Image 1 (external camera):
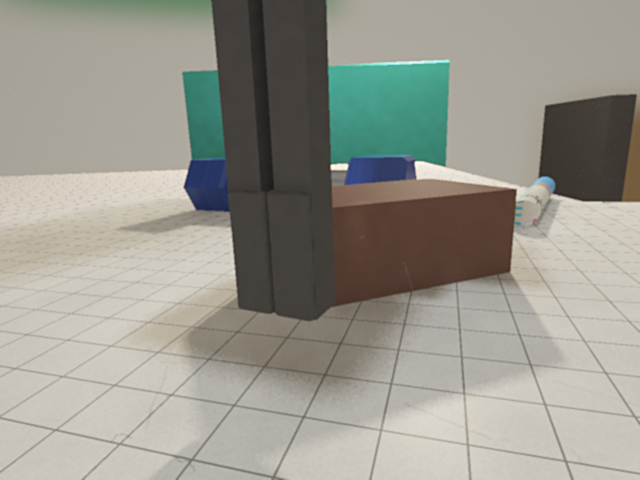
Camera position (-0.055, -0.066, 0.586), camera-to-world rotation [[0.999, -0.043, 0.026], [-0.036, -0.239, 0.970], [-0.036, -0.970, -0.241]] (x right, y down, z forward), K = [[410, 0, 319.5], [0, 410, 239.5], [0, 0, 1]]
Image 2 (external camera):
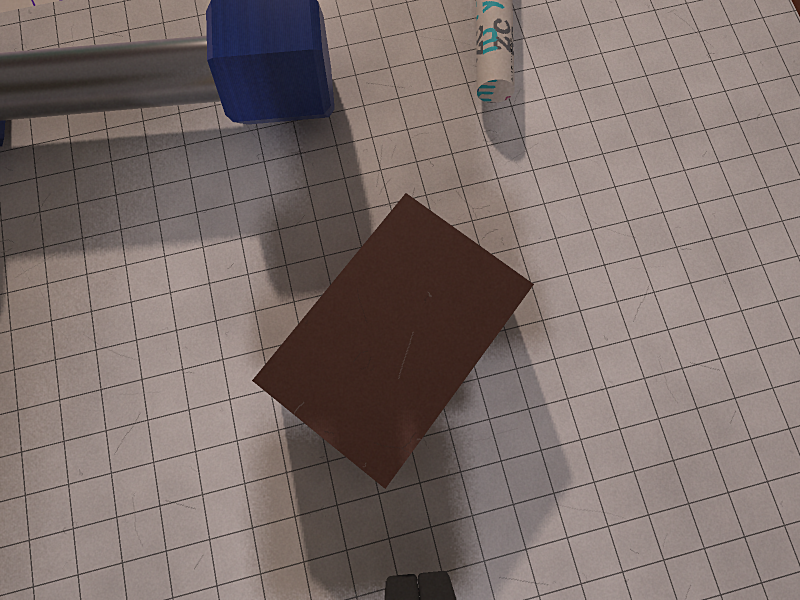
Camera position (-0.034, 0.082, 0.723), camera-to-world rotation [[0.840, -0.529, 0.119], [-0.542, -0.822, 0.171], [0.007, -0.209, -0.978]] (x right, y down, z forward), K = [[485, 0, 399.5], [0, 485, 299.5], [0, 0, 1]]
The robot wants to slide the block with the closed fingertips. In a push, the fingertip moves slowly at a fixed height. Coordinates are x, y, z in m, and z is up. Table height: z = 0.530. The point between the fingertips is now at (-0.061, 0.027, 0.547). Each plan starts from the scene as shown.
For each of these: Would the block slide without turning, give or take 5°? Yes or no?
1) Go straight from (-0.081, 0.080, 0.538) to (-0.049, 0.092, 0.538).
Yes
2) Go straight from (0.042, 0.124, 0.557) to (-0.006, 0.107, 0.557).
Yes
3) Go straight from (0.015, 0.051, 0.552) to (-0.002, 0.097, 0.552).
No
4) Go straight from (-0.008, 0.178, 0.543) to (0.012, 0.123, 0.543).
No
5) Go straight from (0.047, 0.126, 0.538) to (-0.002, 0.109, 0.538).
Yes
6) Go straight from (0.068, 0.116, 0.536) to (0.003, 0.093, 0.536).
No
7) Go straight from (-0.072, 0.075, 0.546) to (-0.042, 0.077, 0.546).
No
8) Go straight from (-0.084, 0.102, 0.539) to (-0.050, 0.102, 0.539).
Yes
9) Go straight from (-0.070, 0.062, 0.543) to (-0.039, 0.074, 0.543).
No
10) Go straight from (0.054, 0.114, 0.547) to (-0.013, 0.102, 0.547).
Yes
